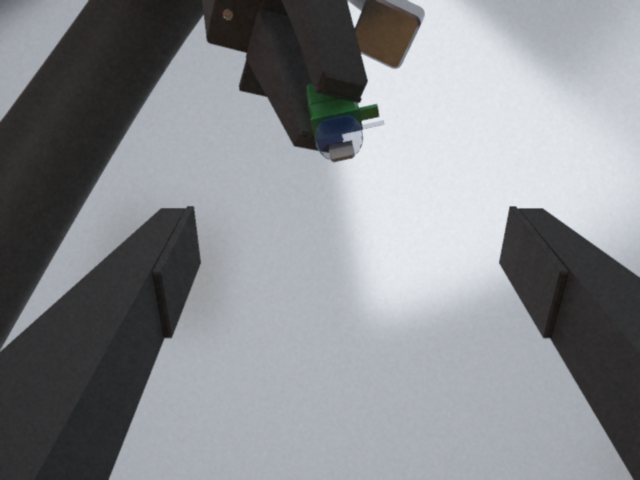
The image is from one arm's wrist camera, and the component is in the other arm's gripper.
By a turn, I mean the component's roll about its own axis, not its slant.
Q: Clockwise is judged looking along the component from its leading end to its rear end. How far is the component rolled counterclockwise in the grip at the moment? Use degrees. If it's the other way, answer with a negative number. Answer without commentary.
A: 31.7

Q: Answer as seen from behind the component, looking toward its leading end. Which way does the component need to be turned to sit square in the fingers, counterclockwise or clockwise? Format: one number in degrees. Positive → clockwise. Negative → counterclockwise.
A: -31.7

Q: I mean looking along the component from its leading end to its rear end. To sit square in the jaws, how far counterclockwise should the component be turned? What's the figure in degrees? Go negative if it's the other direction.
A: -31.7

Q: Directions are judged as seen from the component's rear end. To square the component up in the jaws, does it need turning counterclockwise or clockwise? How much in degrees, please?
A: 31.7° counterclockwise

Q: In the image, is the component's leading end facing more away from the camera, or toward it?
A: toward
